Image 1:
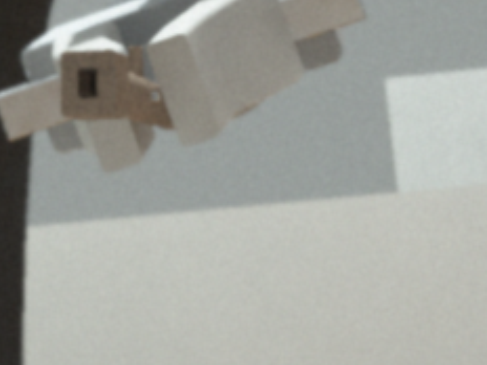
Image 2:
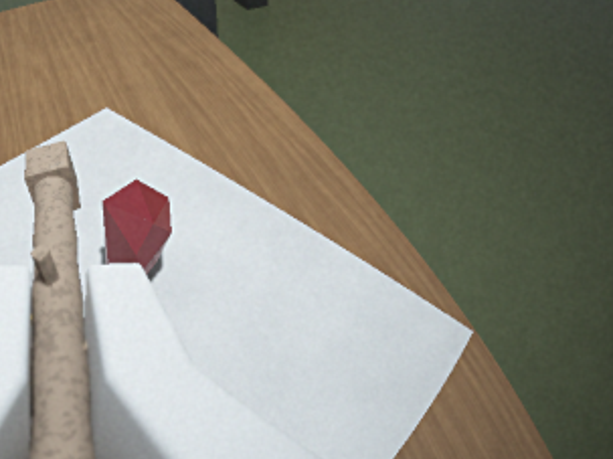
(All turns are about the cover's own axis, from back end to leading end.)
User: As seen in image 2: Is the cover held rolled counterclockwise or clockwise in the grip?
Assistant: counterclockwise
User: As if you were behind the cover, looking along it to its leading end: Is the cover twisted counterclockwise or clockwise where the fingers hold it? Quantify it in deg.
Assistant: counterclockwise, 16°
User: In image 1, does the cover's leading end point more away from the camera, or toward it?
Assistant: toward
